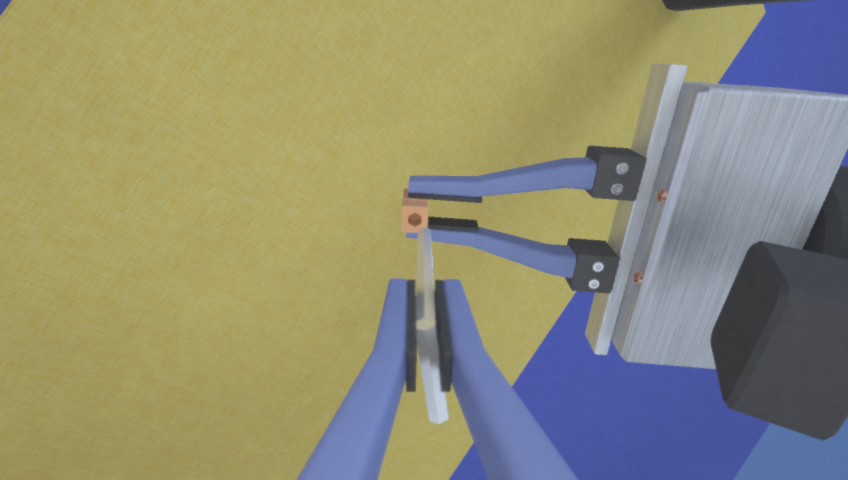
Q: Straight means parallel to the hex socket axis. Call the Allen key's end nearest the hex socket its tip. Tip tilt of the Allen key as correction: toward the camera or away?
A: As correction, the tip should be tilted 3° toward the camera.

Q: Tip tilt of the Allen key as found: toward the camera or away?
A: As found, the tip is tilted 3° away from the camera.

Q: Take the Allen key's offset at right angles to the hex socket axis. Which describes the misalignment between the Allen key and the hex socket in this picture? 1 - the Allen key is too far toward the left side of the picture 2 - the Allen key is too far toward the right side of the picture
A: 2

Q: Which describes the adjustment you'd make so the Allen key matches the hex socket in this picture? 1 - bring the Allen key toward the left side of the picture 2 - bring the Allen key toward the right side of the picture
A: 1

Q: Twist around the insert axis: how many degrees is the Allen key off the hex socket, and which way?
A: 11°, counterclockwise
